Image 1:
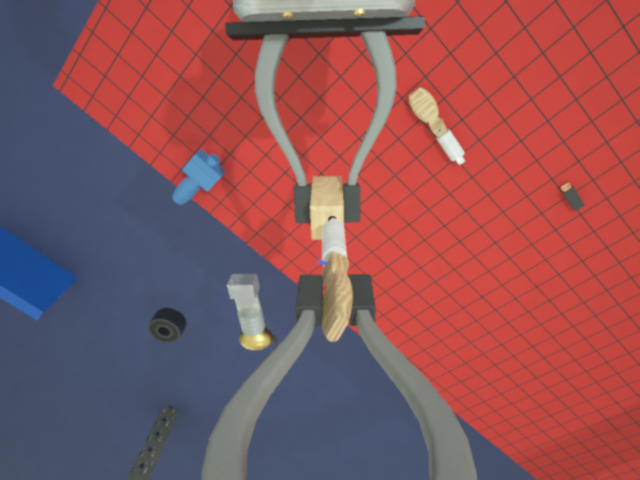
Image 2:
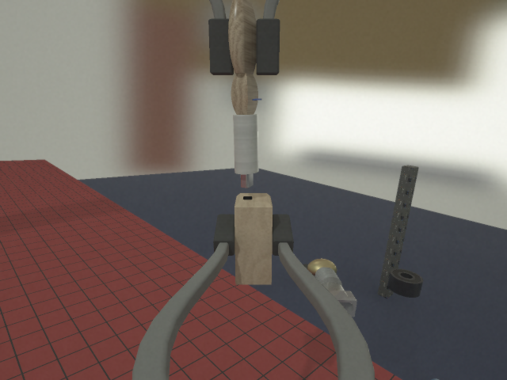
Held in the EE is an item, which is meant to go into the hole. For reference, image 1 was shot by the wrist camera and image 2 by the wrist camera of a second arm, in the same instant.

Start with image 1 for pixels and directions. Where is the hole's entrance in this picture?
(332, 221)
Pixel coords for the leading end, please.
(332, 223)
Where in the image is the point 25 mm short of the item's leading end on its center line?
(333, 248)
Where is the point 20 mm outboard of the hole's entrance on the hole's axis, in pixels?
(332, 241)
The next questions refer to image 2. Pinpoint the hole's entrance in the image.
(247, 198)
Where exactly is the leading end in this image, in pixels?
(247, 186)
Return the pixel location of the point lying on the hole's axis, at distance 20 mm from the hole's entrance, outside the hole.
(247, 157)
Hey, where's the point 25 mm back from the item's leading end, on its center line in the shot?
(245, 133)
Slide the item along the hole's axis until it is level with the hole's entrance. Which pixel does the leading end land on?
(247, 199)
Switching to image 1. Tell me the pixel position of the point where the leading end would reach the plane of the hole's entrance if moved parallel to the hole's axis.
(332, 217)
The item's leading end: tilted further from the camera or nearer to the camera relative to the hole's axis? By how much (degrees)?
1° further
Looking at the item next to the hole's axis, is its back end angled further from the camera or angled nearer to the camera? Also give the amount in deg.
1° nearer
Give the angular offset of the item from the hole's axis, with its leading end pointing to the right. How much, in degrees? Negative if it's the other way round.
-1
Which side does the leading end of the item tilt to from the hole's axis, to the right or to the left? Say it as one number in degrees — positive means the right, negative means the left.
-1
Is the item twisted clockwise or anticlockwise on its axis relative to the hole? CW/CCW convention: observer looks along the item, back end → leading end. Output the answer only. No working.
clockwise
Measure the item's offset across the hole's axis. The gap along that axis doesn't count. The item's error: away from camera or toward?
Toward the camera.
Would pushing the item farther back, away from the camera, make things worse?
No
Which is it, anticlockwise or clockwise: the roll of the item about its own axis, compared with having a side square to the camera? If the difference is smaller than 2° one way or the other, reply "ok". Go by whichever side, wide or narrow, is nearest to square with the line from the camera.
clockwise
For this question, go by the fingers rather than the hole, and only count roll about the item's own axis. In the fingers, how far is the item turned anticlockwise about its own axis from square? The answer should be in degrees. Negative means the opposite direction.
-24
